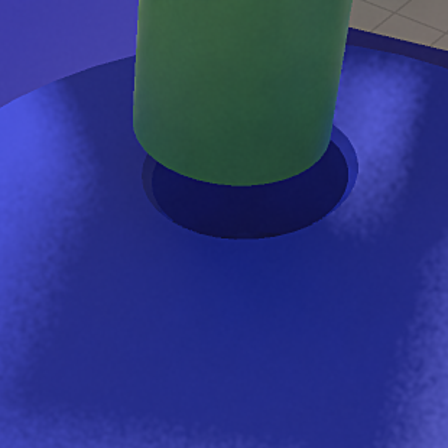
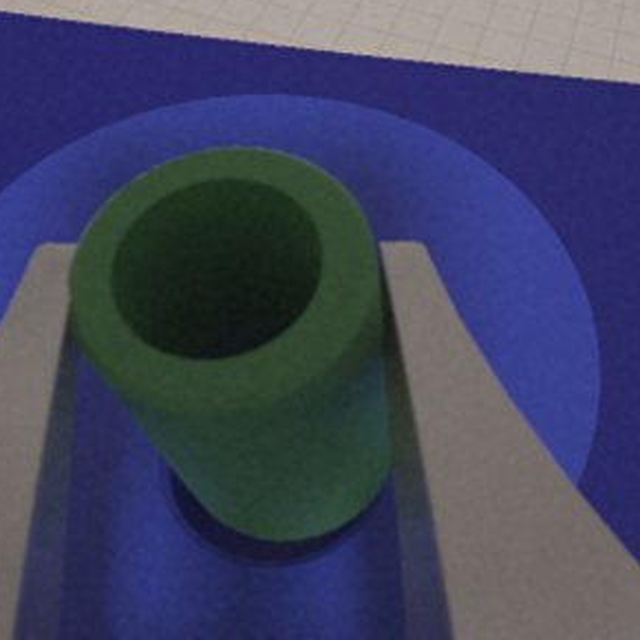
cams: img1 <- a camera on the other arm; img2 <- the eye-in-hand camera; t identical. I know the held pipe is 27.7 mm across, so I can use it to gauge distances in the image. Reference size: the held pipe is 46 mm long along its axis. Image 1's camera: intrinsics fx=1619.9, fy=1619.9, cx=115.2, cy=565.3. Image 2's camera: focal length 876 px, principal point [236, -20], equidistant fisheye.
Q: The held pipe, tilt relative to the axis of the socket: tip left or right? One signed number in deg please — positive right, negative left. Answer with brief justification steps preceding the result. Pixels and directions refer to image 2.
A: Tip at [287, 440]
30 mm back along its center line: [246, 342]
If it were straight, that would be at [280, 326]
The difference has a component of 34.5 px left
At about 9.93 px/mm, that's 34.5 / 9.93 = 3.5 mm
Its top leans asin(3.5 / 30) = 7° that way, so its tip points right
Answer: 7

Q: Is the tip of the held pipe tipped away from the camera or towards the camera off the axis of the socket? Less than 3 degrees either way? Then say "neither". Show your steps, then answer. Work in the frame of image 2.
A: If it were straight, the held pipe would be seen about 23° from end-on
It's seen about 21° from end-on
Its top leans 23 - 21 = 2° towards the camera, so its tip points away from the camera
Answer: neither
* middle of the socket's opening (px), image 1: [249, 168]
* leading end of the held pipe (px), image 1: [231, 124]
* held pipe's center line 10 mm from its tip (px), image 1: [238, 61]
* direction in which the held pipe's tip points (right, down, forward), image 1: [-0.04, 0.64, 0.76]
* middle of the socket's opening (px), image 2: [272, 463]
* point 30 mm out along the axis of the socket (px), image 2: [261, 363]
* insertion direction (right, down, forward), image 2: [0.07, 0.80, 0.59]
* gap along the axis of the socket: 7.5 mm
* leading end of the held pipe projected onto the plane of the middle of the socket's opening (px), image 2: [288, 461]
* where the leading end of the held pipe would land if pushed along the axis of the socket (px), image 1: [233, 168]

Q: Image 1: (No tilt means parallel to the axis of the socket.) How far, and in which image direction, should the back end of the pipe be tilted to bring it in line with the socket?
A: 7° to the left

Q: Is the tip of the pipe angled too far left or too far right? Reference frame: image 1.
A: Too far left
